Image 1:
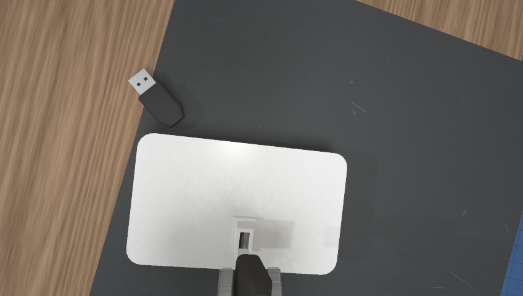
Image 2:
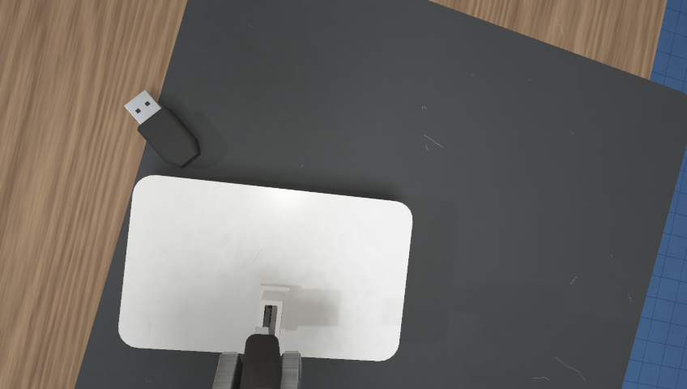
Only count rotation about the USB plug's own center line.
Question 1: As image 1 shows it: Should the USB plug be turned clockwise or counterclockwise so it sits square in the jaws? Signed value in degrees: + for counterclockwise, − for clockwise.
8
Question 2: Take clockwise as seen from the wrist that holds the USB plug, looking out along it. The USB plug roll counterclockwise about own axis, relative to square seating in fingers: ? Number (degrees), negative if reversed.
-8
